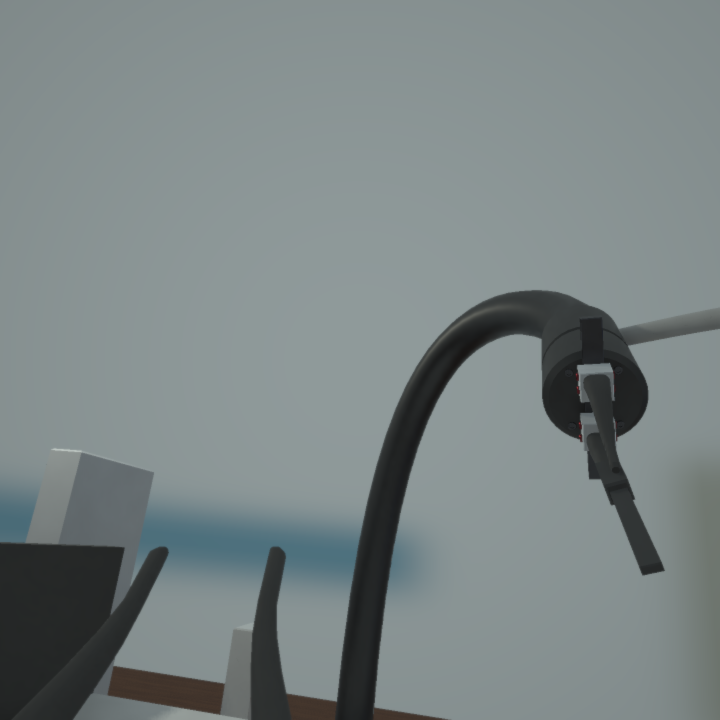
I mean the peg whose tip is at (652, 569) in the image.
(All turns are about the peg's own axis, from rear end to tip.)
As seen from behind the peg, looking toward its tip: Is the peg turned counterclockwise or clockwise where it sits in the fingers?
clockwise
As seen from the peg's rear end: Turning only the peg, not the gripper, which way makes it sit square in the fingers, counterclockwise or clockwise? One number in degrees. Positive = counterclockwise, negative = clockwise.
15.5
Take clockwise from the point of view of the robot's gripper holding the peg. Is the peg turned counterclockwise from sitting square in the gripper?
no
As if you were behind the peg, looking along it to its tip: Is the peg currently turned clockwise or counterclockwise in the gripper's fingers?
clockwise
